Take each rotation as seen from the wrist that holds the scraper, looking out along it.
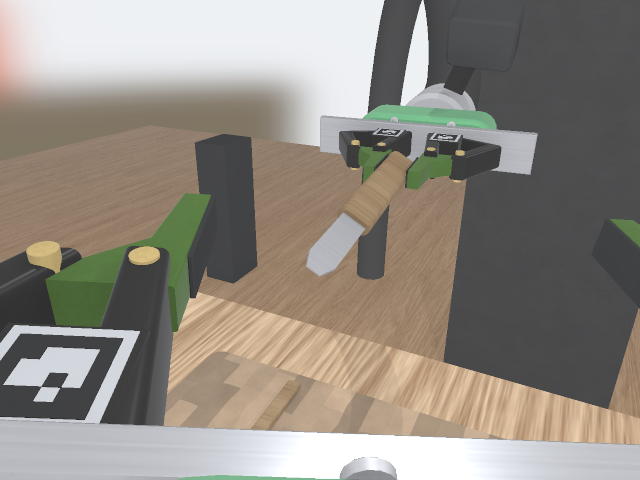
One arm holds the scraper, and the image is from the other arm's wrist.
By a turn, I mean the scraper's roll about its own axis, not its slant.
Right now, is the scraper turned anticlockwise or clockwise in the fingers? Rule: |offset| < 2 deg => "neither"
anticlockwise
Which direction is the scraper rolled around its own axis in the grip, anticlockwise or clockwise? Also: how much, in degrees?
anticlockwise, 31 deg
